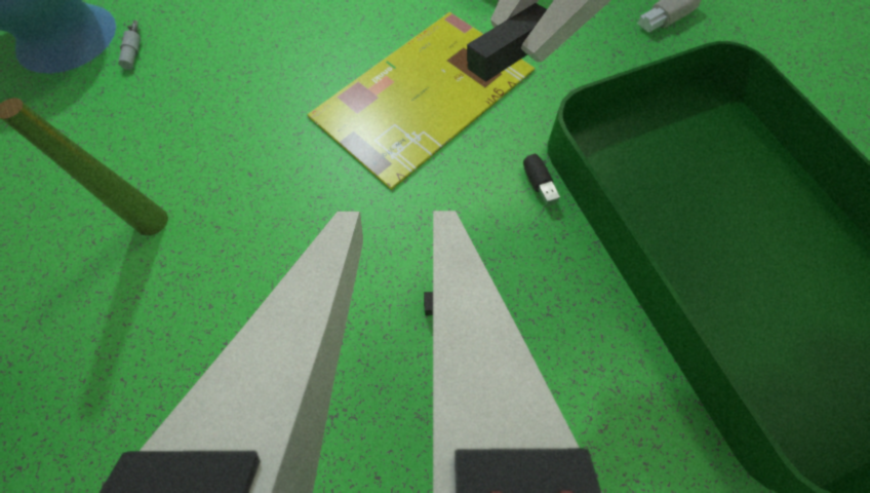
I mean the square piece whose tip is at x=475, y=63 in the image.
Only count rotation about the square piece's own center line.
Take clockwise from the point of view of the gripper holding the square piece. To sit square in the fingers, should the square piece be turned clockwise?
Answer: No
